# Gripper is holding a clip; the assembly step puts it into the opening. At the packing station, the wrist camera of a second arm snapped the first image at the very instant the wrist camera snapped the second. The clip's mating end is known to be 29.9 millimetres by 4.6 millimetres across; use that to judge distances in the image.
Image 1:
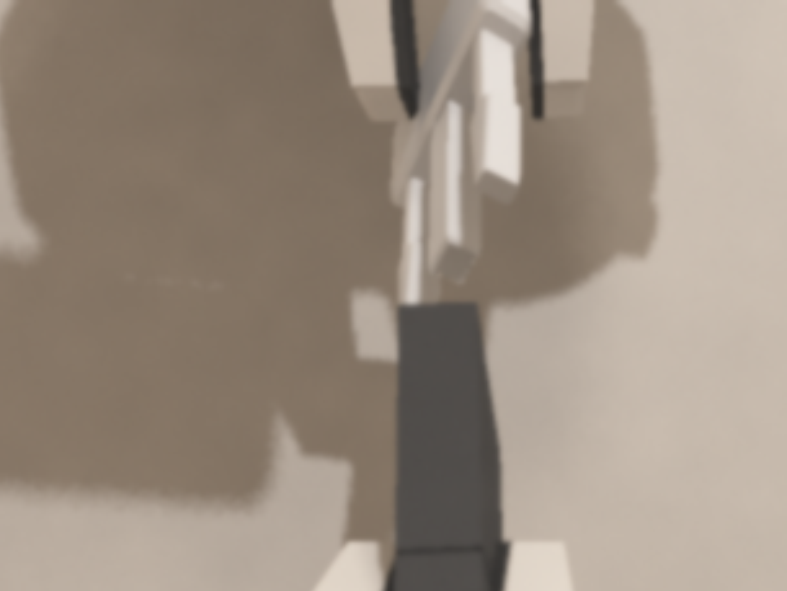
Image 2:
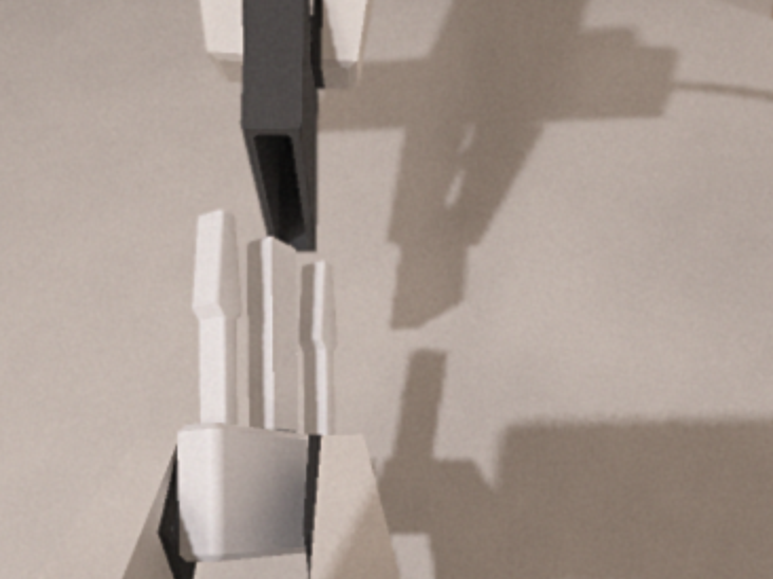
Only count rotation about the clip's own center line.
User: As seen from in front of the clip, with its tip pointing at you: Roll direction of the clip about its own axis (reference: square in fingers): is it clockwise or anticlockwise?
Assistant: clockwise
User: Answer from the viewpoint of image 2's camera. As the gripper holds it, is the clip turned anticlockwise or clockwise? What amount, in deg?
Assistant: 31° anticlockwise
